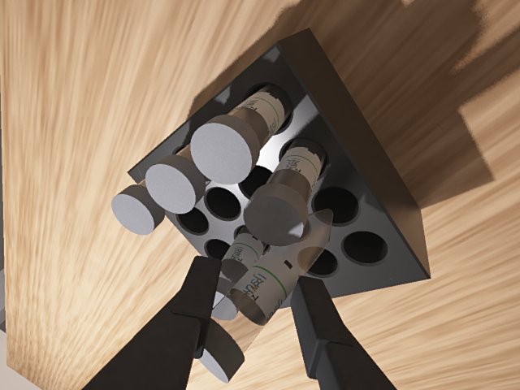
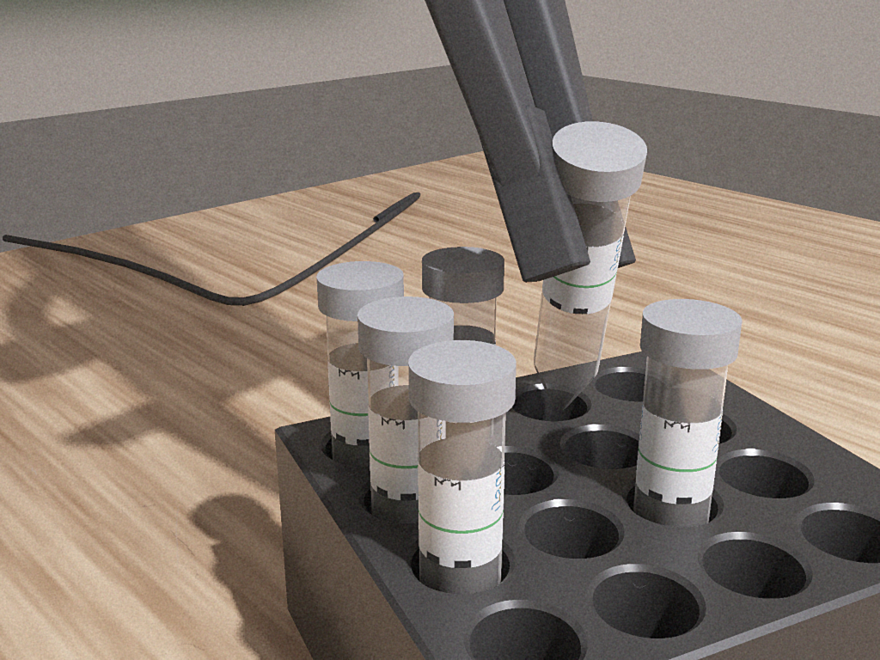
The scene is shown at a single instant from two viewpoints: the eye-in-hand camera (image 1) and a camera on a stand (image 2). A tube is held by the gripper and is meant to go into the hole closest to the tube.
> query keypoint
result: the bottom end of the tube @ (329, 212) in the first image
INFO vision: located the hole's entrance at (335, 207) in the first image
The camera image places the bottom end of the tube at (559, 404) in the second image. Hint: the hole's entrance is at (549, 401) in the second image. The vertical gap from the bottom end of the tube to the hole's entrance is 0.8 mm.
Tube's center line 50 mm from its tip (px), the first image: (260, 291)
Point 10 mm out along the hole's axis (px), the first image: (332, 220)
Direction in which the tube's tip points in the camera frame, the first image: [0.62, -0.51, 0.59]
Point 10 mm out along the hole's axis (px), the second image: (551, 367)
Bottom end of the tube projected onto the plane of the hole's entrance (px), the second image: (559, 407)
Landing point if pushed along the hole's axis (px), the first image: (329, 211)
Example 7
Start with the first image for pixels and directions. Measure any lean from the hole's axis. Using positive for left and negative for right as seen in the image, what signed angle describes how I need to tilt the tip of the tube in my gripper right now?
18°
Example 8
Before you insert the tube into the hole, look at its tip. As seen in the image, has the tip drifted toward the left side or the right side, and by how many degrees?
The right side, 18 degrees
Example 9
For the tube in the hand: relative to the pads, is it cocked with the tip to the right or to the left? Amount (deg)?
Right, 33 degrees
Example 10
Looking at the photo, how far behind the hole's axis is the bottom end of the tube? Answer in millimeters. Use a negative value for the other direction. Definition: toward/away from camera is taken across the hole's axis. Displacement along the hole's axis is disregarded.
3.0
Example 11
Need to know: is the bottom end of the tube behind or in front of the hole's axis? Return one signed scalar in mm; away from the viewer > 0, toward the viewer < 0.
3.0
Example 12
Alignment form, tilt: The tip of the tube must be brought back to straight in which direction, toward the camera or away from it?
The tip must be brought back 8° away from the camera.
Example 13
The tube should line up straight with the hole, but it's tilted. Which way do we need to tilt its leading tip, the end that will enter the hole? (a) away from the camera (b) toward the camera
a
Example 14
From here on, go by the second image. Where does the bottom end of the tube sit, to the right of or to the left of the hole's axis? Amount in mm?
Right, 2.6 mm
